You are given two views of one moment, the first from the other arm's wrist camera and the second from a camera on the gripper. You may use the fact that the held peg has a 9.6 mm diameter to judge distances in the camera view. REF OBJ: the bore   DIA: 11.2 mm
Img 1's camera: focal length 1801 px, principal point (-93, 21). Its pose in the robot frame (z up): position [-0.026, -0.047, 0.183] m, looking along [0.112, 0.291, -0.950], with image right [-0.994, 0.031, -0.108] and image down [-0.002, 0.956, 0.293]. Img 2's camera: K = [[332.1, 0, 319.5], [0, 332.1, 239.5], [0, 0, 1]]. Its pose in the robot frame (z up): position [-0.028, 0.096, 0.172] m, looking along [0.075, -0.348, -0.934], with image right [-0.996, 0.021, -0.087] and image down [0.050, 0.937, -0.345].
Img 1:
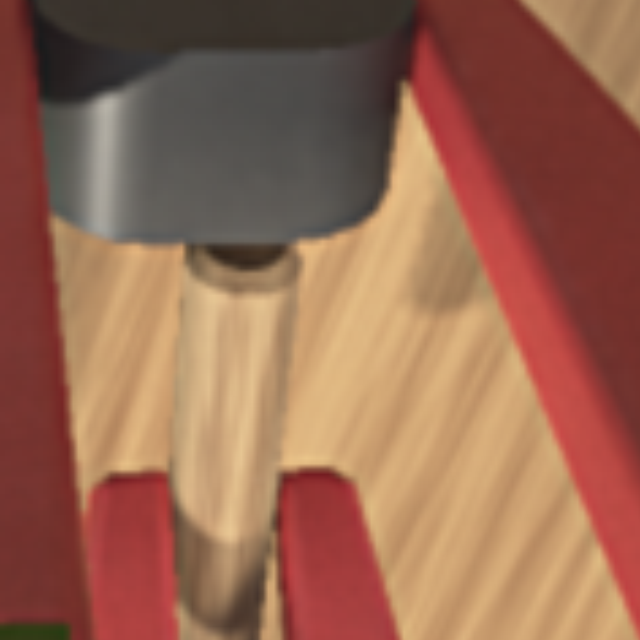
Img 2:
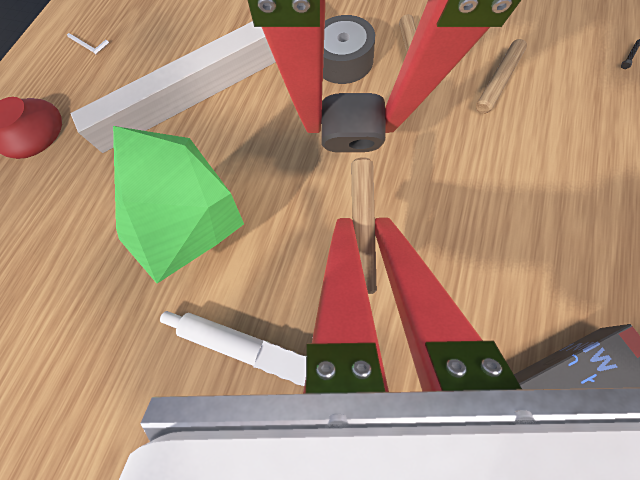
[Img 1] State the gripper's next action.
It's lined up and straight, so slide it straight in.
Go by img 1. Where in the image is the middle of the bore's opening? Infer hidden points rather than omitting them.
(250, 175)
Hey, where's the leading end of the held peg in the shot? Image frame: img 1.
(244, 244)
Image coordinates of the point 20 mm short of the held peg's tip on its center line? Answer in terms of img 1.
(227, 424)
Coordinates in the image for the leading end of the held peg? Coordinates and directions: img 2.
(361, 160)
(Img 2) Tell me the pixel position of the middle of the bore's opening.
(361, 144)
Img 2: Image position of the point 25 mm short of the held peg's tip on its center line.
(363, 216)
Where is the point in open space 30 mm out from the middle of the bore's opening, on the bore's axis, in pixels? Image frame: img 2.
(362, 212)
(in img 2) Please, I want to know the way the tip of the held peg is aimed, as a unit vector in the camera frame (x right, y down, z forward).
[-0.01, -1.00, 0.09]
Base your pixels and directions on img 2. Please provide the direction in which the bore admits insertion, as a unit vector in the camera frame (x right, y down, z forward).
[-0.01, -1.00, 0.09]
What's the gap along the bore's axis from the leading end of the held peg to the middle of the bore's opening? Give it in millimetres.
7.0 mm
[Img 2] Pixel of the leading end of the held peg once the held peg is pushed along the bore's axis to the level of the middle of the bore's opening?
(361, 144)
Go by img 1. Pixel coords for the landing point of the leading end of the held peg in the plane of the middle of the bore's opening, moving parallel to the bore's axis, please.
(250, 174)
